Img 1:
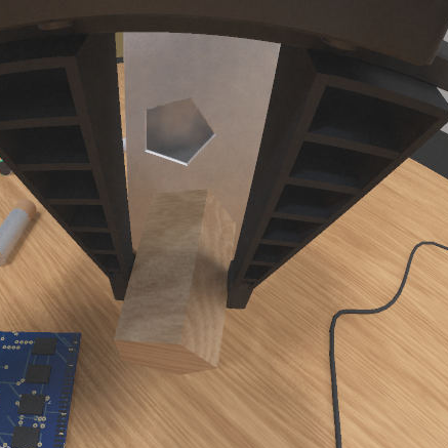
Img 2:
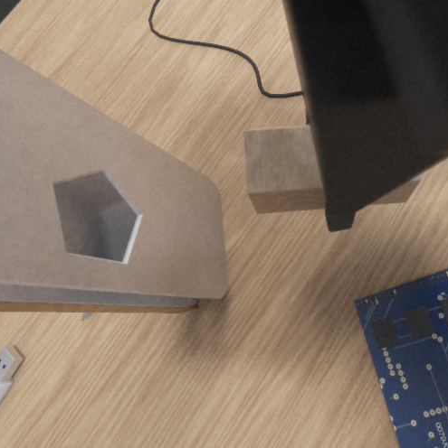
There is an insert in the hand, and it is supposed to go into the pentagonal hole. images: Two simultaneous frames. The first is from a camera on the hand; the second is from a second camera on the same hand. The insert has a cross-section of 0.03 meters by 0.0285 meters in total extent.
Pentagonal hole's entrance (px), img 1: (176, 132)
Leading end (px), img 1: (190, 216)
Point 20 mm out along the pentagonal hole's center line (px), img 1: (173, 149)
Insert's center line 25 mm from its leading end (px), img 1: (178, 278)
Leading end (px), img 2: (252, 168)
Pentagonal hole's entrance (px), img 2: (102, 215)
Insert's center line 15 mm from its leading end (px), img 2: (297, 165)
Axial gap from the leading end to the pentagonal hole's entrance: 44.4 mm
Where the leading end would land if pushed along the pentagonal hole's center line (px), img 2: (140, 206)
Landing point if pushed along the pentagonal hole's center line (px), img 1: (193, 164)

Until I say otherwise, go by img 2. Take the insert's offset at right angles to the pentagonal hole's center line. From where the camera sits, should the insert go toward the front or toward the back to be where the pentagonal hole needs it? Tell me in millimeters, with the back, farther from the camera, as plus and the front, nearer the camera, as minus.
-17.0 mm

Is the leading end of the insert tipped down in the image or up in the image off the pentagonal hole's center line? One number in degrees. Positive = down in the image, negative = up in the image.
-15

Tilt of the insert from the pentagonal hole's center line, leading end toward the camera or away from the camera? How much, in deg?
12° toward

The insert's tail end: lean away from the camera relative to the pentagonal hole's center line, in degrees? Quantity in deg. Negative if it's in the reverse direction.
12

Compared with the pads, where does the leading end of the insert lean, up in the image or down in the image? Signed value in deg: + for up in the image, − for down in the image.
6

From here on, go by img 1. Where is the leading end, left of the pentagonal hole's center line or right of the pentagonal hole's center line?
Right

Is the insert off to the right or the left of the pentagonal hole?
It's off to the right.

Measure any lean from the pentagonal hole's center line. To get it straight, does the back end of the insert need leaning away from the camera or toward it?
Toward the camera

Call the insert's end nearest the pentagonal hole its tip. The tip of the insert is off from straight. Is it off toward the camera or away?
toward
